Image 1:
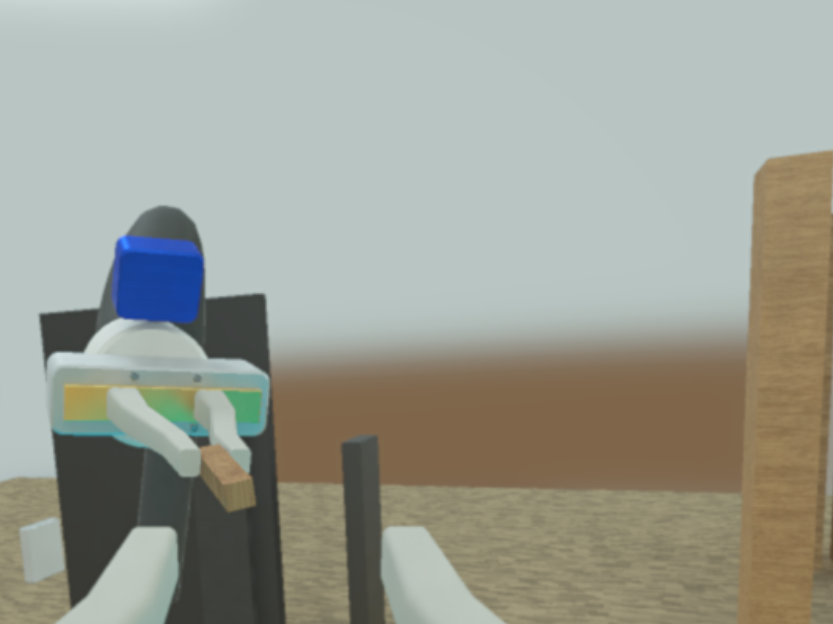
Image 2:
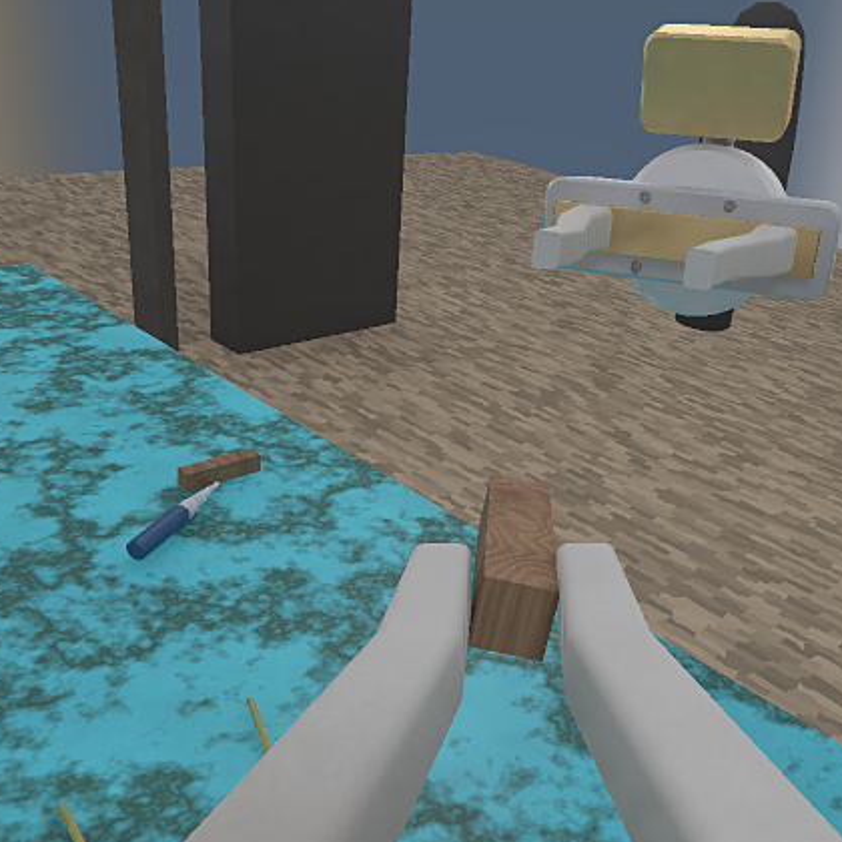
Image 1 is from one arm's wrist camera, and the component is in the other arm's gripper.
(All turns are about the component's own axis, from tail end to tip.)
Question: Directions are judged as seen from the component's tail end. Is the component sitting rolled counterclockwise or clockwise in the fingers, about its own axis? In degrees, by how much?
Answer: clockwise, 13 degrees

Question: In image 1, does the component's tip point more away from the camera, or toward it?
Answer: toward

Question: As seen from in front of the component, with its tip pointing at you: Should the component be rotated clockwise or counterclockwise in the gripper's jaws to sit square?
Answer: clockwise

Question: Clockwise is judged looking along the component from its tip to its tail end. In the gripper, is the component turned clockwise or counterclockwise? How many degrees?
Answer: counterclockwise, 13 degrees
